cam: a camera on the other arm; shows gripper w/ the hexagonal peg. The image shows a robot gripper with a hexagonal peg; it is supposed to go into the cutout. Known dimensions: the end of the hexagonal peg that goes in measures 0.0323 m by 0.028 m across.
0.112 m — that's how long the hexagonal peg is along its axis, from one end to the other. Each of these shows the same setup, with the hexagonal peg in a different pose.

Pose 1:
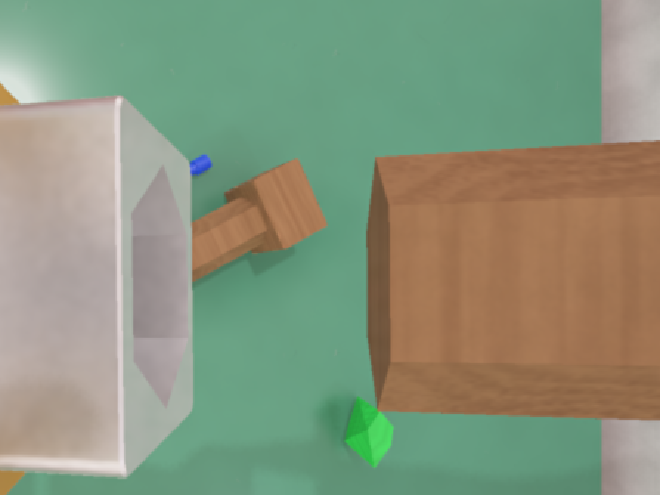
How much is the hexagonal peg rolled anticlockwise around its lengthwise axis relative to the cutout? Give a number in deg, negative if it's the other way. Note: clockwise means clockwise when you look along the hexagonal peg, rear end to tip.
0
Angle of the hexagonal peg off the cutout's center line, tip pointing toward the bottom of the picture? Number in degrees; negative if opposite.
0
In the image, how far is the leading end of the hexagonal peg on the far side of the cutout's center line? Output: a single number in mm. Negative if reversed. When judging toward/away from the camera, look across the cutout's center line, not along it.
0
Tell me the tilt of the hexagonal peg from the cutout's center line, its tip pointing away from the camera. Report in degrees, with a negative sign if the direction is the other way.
0
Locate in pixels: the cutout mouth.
(164, 286)
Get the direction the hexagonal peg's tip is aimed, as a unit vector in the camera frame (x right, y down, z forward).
[-0.98, 0.01, 0.22]

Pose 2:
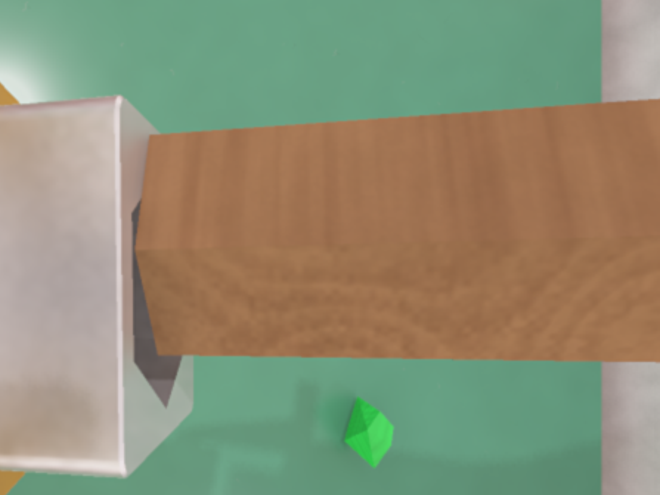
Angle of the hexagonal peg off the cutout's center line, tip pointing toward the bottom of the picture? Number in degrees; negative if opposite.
0
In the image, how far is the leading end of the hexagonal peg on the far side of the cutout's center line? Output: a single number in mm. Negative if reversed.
2
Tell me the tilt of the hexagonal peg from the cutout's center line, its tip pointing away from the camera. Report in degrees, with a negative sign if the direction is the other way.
0
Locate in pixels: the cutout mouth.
(164, 286)
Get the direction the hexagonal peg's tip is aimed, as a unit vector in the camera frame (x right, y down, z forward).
[-0.98, 0.01, 0.22]

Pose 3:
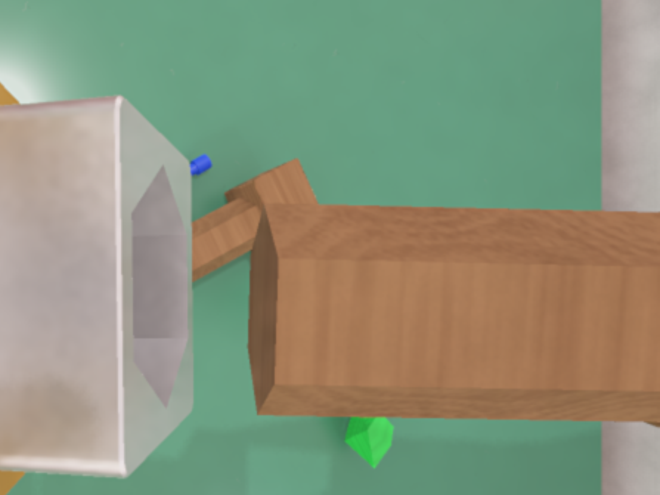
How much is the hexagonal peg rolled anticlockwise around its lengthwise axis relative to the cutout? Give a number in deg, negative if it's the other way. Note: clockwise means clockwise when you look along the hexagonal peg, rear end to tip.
3
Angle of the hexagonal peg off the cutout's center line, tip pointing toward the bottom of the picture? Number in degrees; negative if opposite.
-2
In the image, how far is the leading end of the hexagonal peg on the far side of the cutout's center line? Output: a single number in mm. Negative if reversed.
11
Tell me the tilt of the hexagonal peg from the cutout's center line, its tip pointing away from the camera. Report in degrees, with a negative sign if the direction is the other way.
-14
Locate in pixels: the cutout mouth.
(164, 286)
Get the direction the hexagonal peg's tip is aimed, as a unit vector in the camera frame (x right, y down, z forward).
[-1.00, -0.02, -0.02]

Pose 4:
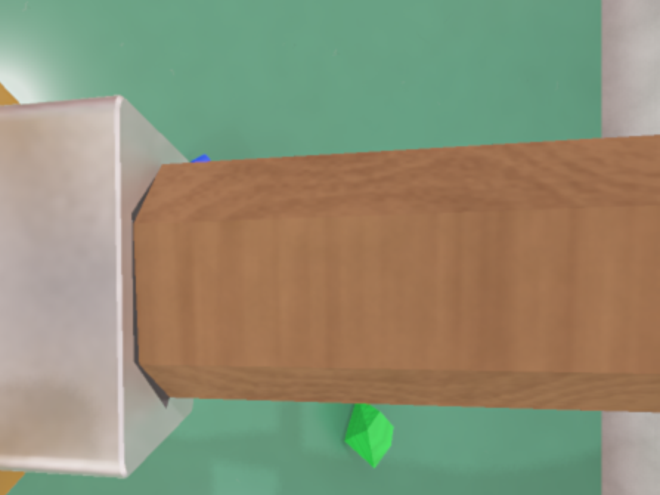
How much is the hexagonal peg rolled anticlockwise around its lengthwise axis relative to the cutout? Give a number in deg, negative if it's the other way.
6
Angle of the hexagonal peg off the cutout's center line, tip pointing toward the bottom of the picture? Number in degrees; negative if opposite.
0
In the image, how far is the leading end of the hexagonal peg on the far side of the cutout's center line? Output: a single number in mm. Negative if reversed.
0
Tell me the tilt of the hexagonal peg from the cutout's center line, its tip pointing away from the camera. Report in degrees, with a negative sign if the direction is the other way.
0
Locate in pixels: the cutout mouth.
(164, 286)
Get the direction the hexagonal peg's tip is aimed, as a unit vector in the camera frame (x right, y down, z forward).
[-0.98, 0.01, 0.22]

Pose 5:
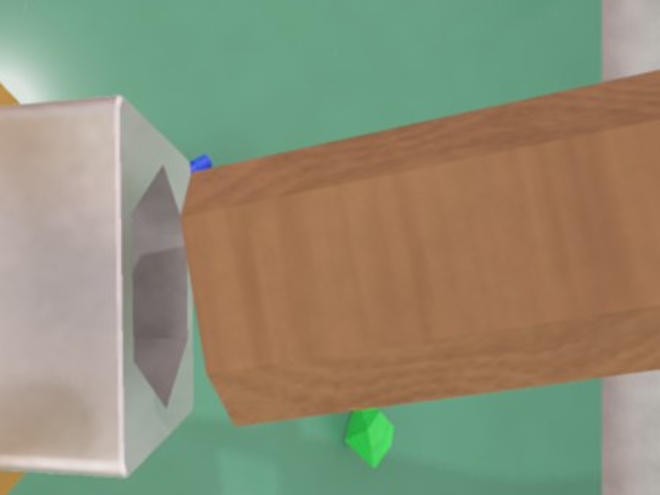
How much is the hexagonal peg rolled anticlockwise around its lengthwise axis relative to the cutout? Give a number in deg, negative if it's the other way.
-2
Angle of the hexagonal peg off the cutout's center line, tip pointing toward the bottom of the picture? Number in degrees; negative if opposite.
9
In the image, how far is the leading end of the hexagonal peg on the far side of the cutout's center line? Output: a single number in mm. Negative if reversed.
-6
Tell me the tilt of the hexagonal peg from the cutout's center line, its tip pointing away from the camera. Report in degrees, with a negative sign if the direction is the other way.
-2
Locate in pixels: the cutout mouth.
(164, 286)
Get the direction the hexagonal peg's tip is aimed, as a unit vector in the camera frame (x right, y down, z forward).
[-0.97, 0.17, 0.19]
